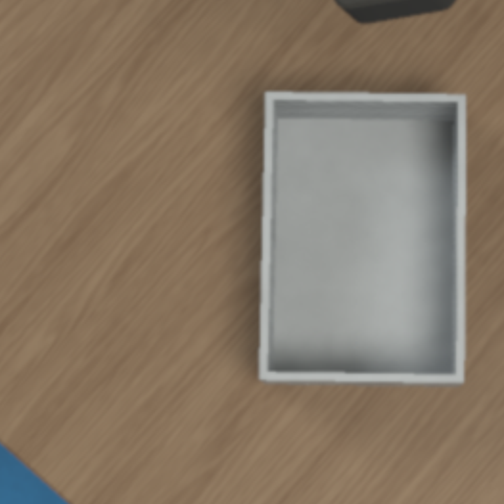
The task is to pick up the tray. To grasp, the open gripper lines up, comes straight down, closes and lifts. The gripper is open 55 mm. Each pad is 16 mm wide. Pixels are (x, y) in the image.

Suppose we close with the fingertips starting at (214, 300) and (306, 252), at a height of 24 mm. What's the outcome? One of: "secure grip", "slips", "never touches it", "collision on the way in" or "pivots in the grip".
secure grip
